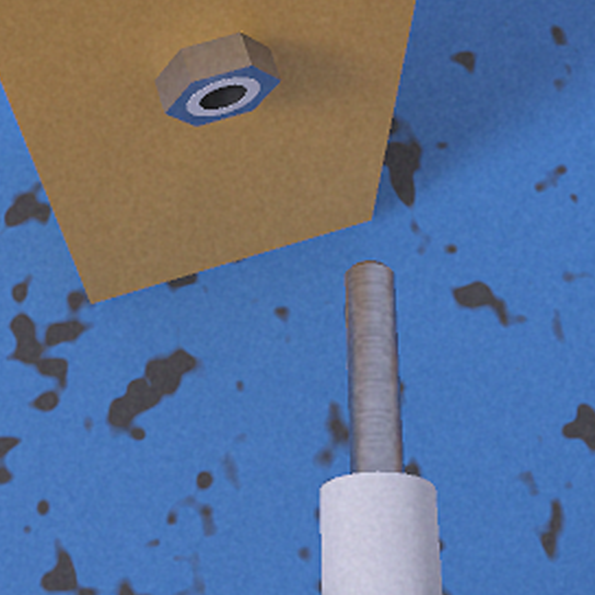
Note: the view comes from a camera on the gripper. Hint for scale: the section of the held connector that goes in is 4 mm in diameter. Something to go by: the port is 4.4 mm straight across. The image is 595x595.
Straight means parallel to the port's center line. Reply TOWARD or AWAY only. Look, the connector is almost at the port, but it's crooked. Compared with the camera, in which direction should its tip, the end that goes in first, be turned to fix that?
TOWARD
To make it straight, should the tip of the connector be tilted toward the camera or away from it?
The tip should be tilted 12° toward the camera.
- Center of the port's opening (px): (223, 97)
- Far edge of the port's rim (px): (227, 106)
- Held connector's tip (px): (369, 268)
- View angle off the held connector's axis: 63°
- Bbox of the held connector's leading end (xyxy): [352, 260, 386, 276]
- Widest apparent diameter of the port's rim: 50 px
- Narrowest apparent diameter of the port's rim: 21 px
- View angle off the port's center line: 66°
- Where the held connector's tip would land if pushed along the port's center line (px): (297, 71)
